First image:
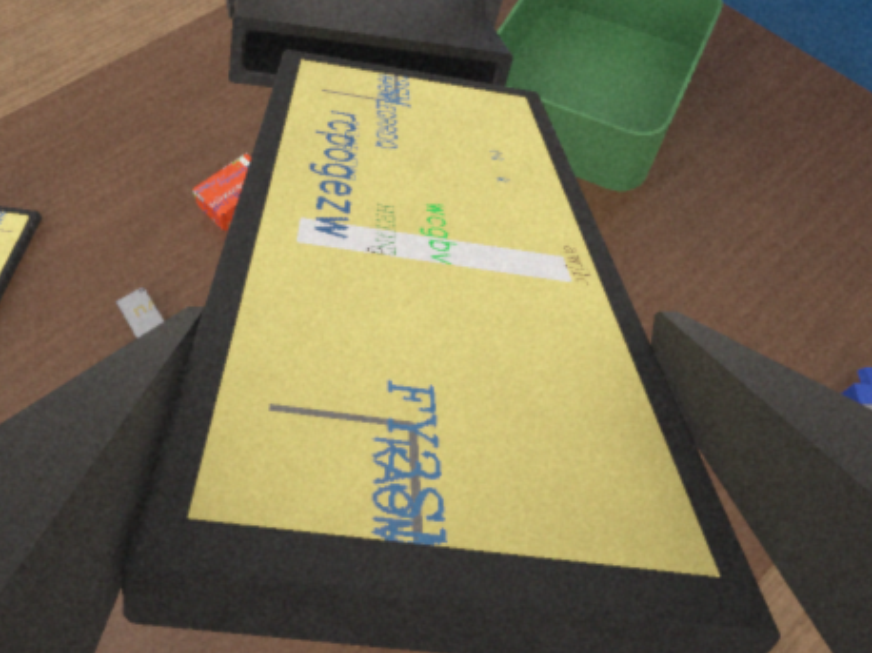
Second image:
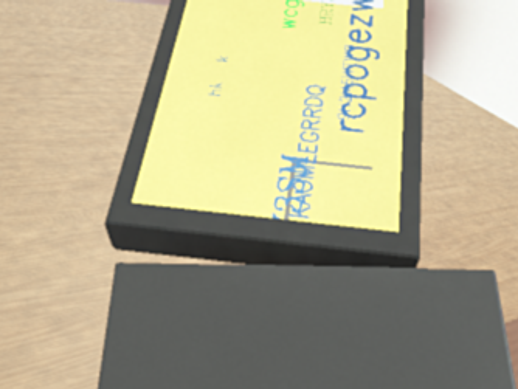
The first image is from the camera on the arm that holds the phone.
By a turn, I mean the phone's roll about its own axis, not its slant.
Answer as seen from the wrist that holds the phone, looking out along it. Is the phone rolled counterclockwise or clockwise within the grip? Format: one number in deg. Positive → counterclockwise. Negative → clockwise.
-9
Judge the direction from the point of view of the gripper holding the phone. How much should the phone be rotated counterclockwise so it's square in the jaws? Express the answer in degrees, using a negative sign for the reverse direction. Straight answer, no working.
9
